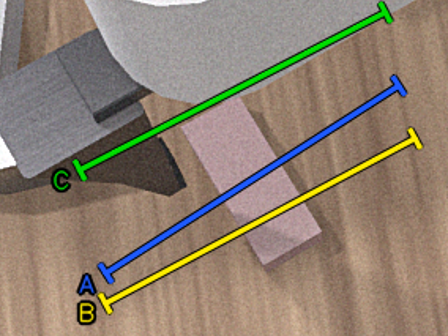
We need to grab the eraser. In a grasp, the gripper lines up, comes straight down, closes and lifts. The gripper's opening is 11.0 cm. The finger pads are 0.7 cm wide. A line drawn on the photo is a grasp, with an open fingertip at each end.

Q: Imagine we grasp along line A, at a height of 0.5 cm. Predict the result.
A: It's held firmly, and lifts cleanly.
